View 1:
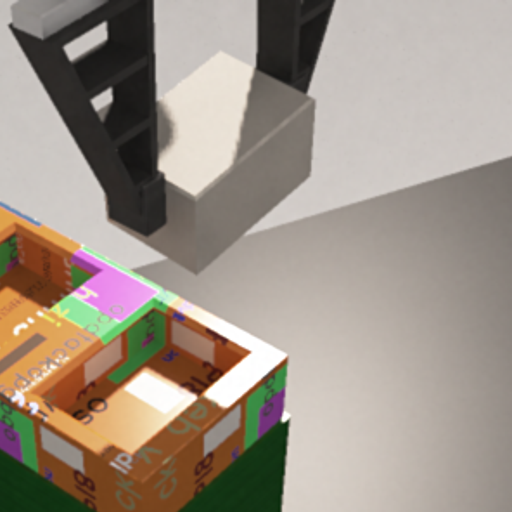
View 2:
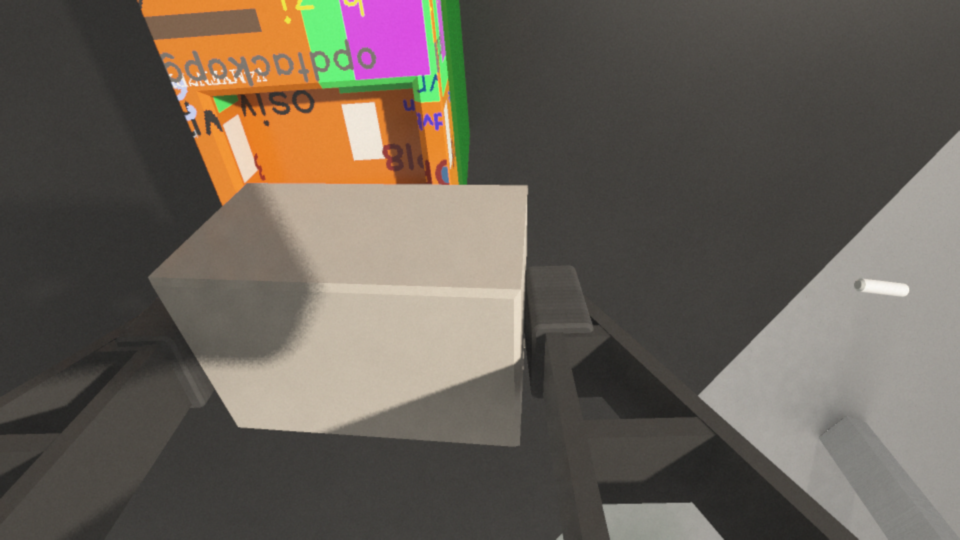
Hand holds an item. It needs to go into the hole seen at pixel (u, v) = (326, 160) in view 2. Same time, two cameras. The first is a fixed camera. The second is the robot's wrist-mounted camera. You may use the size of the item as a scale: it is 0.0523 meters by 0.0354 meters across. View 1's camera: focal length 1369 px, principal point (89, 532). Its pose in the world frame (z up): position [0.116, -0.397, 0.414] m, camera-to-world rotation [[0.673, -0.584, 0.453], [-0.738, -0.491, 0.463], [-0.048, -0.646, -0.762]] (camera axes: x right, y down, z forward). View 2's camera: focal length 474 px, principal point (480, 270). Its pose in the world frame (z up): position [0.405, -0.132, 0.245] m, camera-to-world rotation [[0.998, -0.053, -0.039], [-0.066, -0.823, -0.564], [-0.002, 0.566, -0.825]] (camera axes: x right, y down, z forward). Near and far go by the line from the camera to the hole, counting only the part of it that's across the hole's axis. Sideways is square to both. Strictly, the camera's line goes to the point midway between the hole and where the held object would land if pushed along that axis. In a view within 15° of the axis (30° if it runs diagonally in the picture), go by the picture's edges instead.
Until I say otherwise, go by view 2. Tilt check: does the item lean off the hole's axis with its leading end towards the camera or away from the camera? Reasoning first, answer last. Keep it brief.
If it were straight, the item would be seen about 35° from end-on
It's seen about 40° from end-on
Its back end leans 40 - 35 = 5° away from the camera, so its leading end points towards the camera
Answer: towards

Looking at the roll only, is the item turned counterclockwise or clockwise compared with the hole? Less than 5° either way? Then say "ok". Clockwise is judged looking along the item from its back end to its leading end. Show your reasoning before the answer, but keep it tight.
Across its leading end, its midline runs from (281, 256) to (521, 263)
Matched to the hole, that would run from (282, 258) to (521, 260)
So it's rolled about 1° clockwise
Answer: ok

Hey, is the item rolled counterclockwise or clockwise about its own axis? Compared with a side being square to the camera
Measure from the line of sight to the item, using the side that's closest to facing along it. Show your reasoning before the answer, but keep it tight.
Across its leading end, its midline runs from (281, 256) to (521, 263)
Square to the camera, that would run from (277, 211) to (509, 304)
So it's rolled about 26° counterclockwise
Answer: counterclockwise

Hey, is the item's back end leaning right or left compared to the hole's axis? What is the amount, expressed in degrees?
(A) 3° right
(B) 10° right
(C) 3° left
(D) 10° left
C
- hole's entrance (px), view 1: (142, 372)
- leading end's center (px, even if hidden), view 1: (209, 200)
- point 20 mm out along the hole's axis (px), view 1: (141, 324)
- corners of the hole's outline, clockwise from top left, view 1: (38, 392), (153, 302), (245, 352), (130, 449)
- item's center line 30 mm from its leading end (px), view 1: (208, 120)
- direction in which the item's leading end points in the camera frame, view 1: [0.08, 0.55, 0.83]
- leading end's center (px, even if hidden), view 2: (398, 259)
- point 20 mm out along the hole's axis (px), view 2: (305, 189)
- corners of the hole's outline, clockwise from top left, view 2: (206, 98), (411, 83), (429, 214), (254, 224)
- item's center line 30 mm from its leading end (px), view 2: (351, 374)
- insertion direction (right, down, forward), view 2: [0.00, -0.57, 0.82]
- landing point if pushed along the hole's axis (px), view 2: (423, 164)
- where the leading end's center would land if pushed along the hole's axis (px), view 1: (206, 330)
